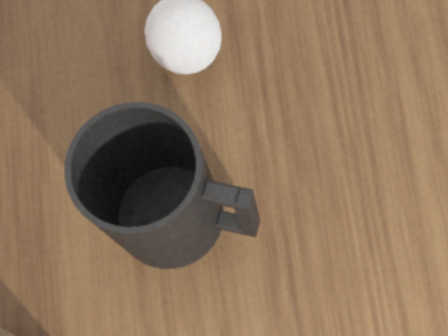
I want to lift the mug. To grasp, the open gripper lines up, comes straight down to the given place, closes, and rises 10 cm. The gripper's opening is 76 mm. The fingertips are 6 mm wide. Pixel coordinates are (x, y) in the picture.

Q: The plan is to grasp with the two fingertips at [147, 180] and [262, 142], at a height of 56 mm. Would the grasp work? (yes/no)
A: yes
